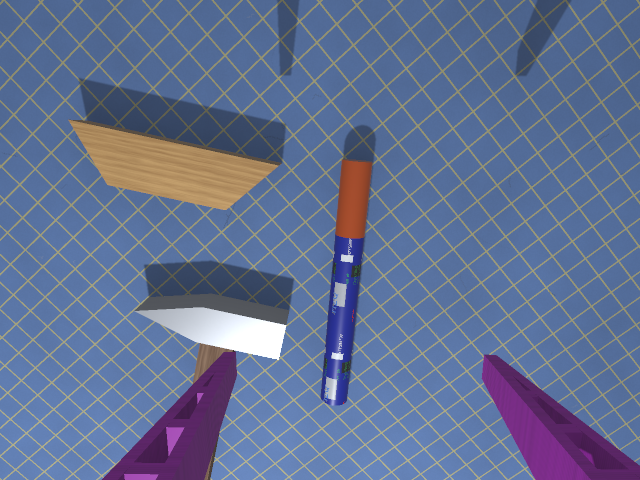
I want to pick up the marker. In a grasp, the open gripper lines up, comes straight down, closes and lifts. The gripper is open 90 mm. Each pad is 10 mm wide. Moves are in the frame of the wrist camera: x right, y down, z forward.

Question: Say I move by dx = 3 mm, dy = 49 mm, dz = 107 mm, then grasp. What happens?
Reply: It's held firmly, and lifts cleanly.

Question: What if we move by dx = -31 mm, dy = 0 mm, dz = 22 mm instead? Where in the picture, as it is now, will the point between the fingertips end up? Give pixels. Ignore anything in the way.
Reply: (279, 350)

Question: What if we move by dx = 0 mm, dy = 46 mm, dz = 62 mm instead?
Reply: (348, 423)
